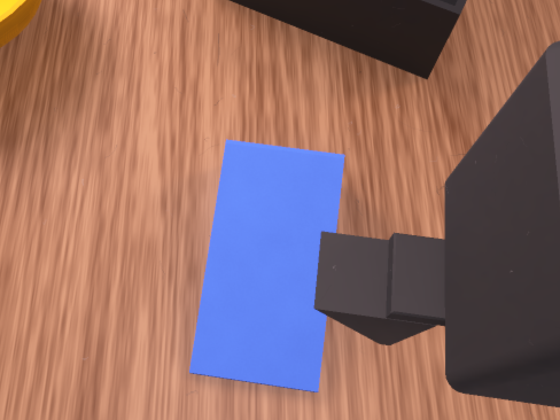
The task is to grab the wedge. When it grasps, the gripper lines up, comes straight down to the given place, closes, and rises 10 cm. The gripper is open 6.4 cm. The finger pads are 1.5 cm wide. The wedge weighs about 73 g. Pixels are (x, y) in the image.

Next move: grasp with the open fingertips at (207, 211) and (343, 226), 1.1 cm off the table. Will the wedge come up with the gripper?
Yes.
